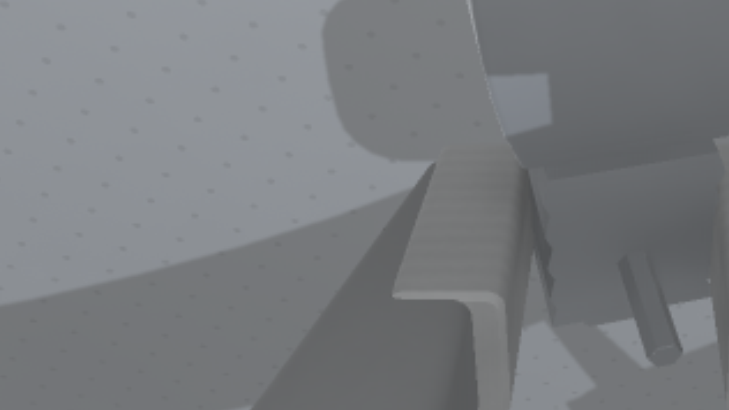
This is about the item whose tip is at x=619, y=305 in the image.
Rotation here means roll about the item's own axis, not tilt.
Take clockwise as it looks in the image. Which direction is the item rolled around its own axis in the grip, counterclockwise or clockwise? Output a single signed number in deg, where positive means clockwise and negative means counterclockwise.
-13
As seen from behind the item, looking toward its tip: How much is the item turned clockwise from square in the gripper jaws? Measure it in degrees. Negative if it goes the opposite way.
-13
